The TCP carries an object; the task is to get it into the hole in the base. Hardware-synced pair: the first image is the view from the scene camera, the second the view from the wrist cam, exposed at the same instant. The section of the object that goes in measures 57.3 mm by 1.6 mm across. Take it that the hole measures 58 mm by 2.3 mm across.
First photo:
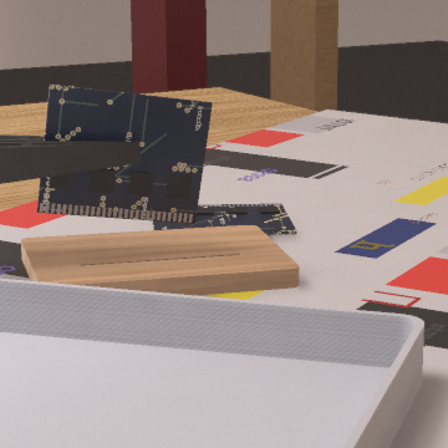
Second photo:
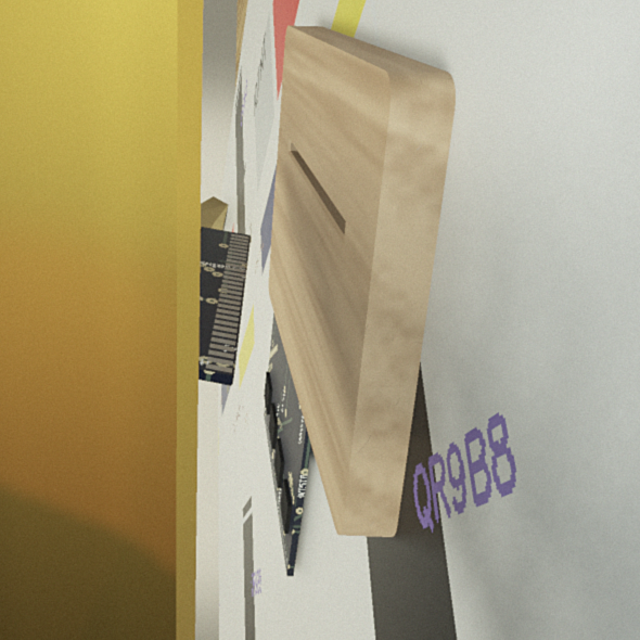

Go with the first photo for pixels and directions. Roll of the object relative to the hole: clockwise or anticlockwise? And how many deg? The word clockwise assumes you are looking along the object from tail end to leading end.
clockwise, 1 degree
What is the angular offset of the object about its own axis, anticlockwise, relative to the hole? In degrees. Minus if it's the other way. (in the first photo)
-1
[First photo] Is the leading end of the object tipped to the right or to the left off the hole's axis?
left
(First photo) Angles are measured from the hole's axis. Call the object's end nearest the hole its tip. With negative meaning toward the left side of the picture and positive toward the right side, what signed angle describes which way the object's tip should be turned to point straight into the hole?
+8°
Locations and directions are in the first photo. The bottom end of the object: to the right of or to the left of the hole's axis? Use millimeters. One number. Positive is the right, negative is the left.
-16
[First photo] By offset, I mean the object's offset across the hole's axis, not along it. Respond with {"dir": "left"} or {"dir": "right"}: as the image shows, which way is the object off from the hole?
{"dir": "left"}
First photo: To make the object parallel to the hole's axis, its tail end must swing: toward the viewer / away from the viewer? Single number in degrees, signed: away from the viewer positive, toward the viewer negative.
5
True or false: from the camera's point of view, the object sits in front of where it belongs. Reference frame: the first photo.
False
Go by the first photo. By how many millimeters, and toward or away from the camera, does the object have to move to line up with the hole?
15 mm toward the camera.
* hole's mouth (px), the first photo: (162, 258)
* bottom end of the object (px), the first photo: (117, 217)
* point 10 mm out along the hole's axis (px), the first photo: (161, 232)
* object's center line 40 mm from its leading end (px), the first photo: (130, 114)
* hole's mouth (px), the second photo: (310, 179)
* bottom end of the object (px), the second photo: (243, 295)
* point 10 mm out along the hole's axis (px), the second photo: (254, 178)
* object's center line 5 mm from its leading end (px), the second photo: (214, 290)
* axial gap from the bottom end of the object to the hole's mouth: 12 mm
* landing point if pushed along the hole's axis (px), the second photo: (314, 297)
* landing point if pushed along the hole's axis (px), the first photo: (118, 248)
